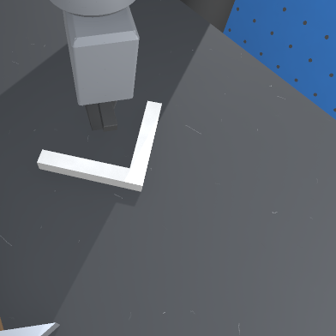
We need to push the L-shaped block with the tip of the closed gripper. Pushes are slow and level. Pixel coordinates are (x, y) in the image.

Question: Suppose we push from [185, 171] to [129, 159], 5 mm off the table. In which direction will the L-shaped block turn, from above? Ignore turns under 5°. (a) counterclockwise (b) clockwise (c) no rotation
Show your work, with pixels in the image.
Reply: In the image, it goes mostly left.
The center of mass is at [116, 155].
The push's line passes through the center of mass.
Pushing left, through the center of mass, slides it with almost no turn.
Answer: c
